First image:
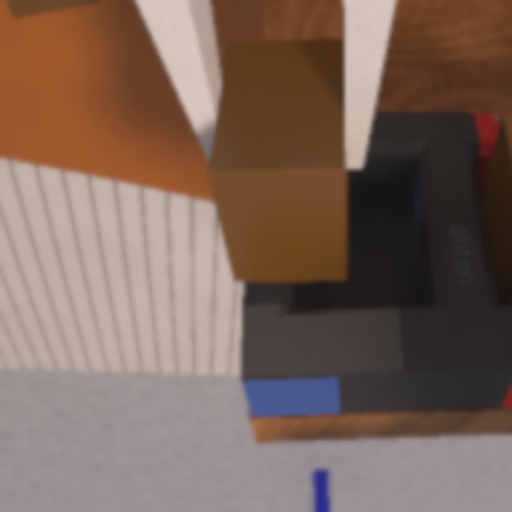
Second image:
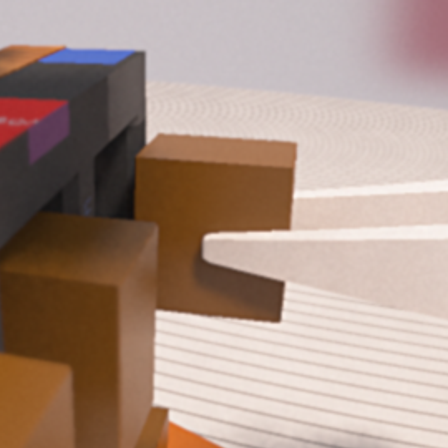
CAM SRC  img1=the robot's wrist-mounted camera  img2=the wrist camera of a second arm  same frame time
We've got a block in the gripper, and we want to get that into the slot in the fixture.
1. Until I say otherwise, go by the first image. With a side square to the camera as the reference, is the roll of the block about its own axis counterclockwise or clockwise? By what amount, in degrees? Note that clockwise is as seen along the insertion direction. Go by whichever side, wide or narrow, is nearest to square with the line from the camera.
Clockwise, 6.9°
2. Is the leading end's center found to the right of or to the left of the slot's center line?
Left
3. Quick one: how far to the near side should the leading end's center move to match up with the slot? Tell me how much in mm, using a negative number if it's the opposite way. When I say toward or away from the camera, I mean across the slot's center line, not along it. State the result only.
1
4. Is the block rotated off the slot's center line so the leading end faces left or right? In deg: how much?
Right, 0.3°
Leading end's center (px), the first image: (293, 213)
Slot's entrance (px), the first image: (359, 219)
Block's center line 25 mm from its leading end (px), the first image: (283, 118)
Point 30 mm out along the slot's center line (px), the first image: (362, 105)
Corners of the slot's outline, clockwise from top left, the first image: (291, 151), (419, 148), (437, 301), (290, 305)
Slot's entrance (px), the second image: (119, 238)
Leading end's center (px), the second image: (145, 218)
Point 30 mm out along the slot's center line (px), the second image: (278, 253)
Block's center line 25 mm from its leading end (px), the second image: (268, 228)
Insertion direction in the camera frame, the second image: [-0.95, -0.07, 0.31]
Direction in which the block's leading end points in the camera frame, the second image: [-0.95, -0.07, 0.30]
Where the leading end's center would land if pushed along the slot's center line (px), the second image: (135, 217)
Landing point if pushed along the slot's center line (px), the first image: (293, 219)
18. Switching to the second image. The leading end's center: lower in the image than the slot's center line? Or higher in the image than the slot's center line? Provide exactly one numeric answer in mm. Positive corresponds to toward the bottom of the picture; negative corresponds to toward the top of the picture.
-5
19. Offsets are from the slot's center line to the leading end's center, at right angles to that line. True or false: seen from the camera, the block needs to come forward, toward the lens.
True
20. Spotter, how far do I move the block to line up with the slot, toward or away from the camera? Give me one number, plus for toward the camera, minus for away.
+12 mm
